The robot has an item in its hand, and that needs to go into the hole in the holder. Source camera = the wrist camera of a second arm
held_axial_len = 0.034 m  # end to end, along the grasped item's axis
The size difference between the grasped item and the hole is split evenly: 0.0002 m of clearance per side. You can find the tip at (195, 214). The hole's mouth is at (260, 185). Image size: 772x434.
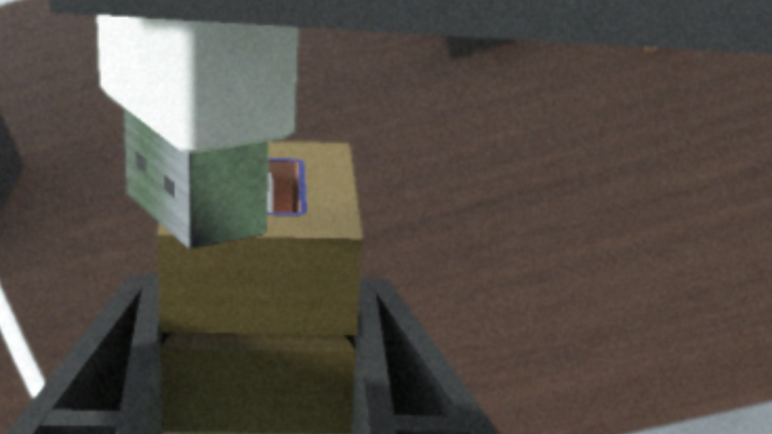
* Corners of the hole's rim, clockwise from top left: (224, 159), (298, 161), (300, 213), (220, 211)
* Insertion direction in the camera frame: [-0.03, 0.86, 0.51]
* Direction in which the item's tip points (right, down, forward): [-0.03, 0.86, 0.51]
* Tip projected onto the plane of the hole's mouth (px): (195, 258)
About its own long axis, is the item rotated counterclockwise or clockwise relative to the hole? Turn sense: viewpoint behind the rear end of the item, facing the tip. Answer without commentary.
Counterclockwise
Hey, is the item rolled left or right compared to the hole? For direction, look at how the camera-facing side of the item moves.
Right
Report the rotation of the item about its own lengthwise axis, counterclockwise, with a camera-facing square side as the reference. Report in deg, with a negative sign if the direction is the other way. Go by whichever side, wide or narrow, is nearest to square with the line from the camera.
25.2
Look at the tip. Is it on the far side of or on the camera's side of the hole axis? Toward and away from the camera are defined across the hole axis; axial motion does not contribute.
Camera's side
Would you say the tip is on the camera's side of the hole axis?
Yes
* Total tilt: 0.1°
